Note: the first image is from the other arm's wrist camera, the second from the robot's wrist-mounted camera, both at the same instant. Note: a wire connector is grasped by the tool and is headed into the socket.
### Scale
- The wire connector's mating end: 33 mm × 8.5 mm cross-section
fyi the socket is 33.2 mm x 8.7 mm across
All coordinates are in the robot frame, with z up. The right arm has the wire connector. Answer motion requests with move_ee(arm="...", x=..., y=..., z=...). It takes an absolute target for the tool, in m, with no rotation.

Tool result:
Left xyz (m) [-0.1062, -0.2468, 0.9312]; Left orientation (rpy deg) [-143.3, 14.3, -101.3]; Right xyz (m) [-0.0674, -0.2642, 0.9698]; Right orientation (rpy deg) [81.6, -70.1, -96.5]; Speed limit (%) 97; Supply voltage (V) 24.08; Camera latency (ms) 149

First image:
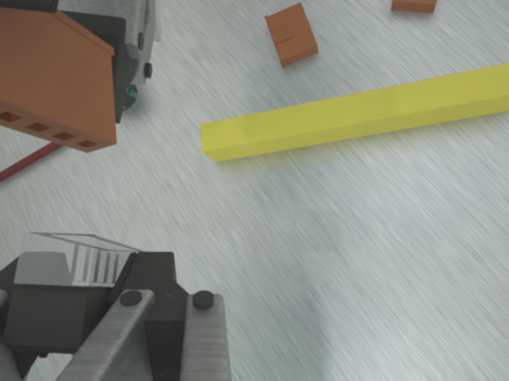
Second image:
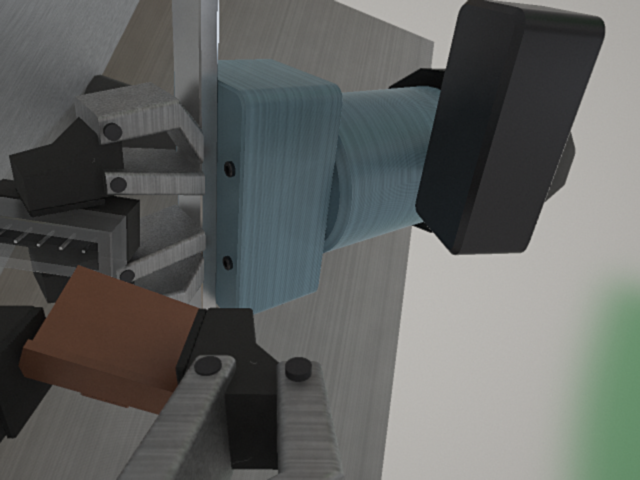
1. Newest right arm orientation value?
[81.6, -70.1, -96.5]

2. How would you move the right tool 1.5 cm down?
move_ee(arm="right", x=-0.0674, y=-0.2642, z=0.9548)
